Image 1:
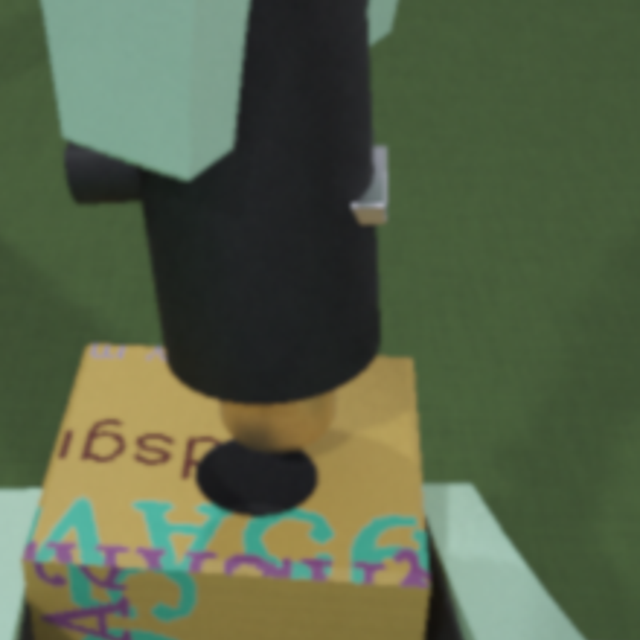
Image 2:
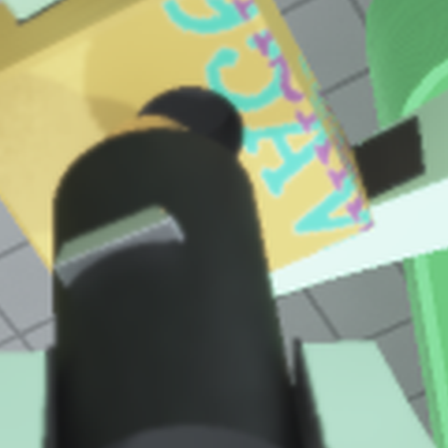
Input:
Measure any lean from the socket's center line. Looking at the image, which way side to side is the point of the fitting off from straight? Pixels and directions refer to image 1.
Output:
Right

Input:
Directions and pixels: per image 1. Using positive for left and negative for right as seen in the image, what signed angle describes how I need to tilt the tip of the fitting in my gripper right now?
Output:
6°

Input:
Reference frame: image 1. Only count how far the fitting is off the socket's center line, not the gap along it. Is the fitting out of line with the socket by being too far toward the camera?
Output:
No

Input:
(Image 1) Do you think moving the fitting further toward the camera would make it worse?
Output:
No

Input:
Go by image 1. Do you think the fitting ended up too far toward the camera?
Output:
No

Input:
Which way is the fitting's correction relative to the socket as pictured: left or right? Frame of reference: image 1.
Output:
Left

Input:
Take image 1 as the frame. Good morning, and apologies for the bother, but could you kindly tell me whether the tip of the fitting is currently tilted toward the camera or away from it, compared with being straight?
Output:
Toward
